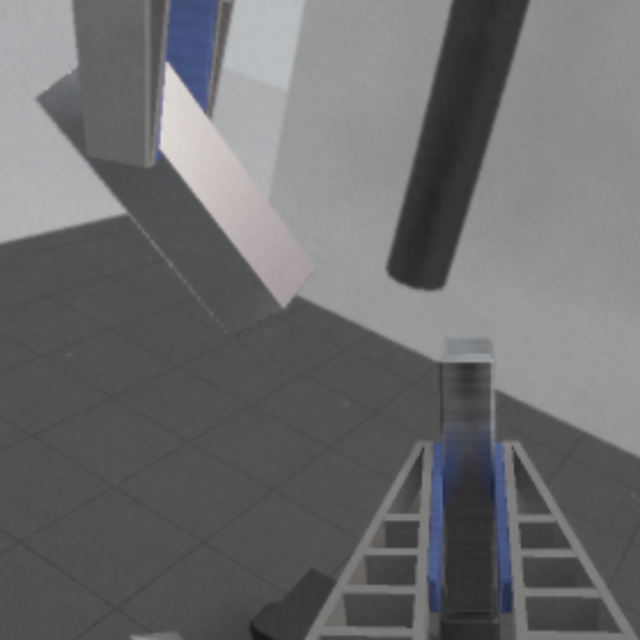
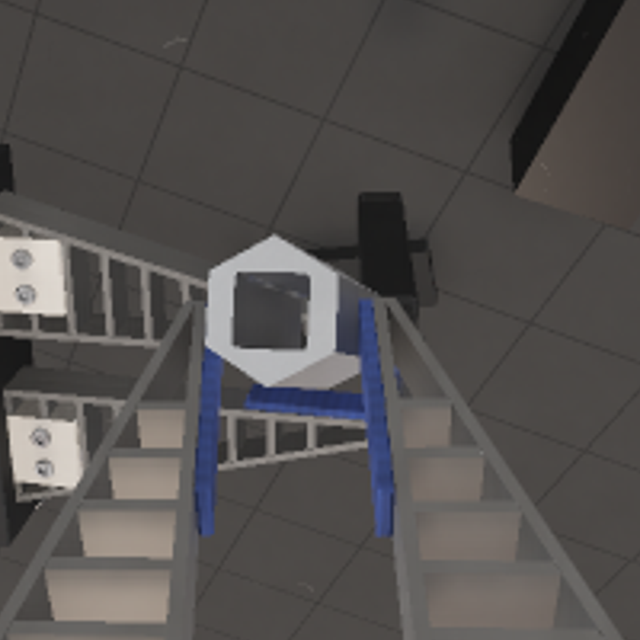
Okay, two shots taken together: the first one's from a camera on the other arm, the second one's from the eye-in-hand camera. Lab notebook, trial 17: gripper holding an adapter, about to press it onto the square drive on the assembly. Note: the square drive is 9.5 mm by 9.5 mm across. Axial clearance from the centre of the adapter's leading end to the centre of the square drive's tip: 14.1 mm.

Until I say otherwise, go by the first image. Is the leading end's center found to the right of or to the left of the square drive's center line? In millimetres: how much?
left, 32.9 mm
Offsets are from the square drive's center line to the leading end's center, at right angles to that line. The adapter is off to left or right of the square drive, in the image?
Left
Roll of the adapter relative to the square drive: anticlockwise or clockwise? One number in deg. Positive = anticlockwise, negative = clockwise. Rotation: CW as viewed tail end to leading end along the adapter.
0
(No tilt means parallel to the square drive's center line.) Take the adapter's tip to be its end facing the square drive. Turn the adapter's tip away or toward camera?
toward
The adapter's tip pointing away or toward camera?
away
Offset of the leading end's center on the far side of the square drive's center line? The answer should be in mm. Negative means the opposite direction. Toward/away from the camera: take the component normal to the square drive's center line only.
-8.8
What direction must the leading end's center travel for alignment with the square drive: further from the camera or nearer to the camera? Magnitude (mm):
further, 8.8 mm
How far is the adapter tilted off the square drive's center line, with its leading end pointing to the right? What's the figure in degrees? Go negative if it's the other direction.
29
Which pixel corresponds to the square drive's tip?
[466, 346]
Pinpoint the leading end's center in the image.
[266, 297]
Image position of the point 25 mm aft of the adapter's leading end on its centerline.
[166, 167]
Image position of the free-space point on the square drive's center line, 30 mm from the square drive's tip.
[464, 173]
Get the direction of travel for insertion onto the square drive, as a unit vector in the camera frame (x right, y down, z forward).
[0.06, 0.91, 0.42]
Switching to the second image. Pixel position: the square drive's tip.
[403, 453]
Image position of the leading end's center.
[331, 327]
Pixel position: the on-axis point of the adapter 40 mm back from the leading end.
[275, 311]
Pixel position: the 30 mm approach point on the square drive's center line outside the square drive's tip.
[413, 554]
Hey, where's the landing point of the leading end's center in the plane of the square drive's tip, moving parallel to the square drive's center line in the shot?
[332, 292]
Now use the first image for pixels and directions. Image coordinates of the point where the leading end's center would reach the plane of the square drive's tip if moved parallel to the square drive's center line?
[276, 377]
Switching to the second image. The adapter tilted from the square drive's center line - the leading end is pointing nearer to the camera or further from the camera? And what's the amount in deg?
further, 29 degrees
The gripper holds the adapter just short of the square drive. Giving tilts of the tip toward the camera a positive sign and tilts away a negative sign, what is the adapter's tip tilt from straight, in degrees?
-29°
